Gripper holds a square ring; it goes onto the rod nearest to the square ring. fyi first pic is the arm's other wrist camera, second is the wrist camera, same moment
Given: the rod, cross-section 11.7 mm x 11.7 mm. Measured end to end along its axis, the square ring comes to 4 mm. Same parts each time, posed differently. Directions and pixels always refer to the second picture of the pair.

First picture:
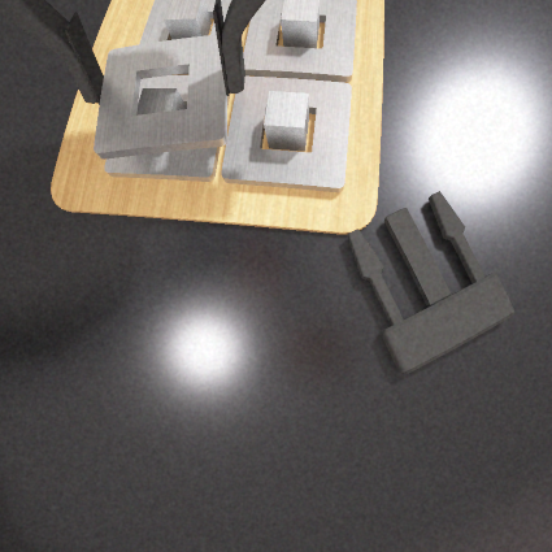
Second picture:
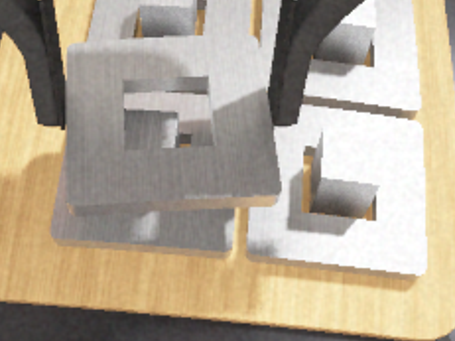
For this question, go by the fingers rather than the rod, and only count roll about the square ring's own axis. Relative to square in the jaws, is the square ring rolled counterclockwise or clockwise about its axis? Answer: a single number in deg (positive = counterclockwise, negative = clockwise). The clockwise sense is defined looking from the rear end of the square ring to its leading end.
4
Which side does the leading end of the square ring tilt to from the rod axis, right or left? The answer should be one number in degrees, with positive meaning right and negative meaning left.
-3
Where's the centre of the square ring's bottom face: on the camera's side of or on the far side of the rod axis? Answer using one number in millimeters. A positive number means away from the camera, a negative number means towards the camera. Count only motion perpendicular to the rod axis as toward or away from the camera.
-1.2
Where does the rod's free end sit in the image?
(145, 134)
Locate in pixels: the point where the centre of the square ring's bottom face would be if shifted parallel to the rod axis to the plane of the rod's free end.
(169, 137)
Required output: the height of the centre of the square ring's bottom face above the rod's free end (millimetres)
4.7 mm

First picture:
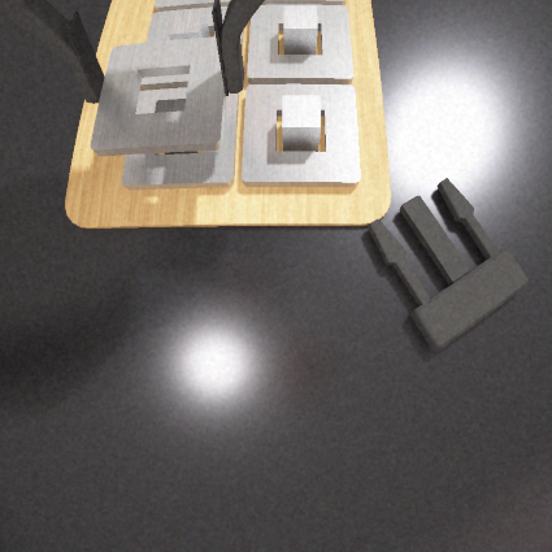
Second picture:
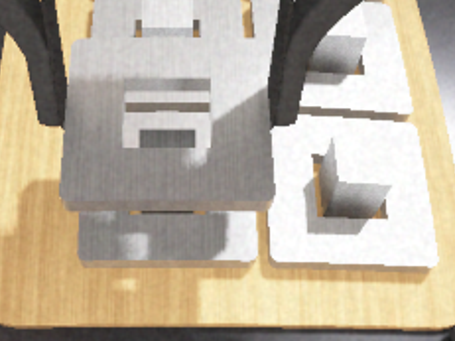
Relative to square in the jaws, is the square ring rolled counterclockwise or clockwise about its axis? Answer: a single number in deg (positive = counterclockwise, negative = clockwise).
0
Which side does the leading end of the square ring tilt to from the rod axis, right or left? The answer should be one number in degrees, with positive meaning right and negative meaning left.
0
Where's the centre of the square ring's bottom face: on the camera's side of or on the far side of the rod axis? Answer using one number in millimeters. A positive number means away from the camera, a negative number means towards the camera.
0.0
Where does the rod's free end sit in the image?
(167, 152)
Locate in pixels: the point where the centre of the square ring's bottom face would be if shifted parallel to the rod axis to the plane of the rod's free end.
(167, 152)
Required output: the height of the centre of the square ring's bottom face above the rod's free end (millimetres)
10.0 mm

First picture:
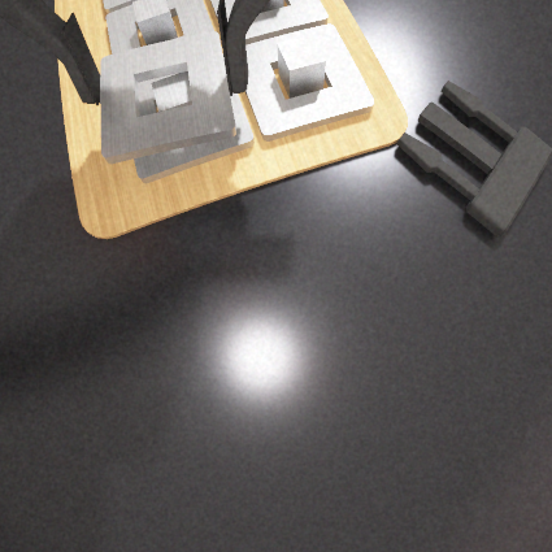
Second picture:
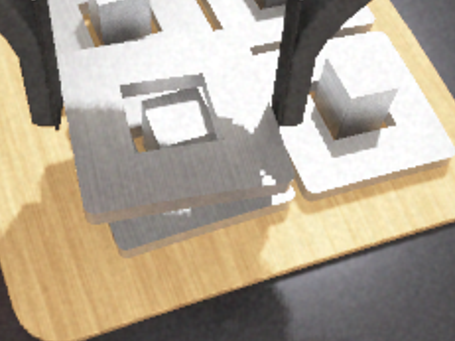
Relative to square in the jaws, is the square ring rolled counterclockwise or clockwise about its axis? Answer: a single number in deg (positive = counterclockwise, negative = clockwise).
12
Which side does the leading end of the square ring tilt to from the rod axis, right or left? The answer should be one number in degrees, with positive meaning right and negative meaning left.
-2
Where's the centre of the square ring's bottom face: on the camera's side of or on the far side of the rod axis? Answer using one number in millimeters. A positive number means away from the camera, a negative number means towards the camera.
-3.1
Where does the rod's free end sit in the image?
(179, 115)
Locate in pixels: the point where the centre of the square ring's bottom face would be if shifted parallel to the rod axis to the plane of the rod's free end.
(169, 127)
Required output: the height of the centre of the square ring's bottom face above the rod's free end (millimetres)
1.1 mm
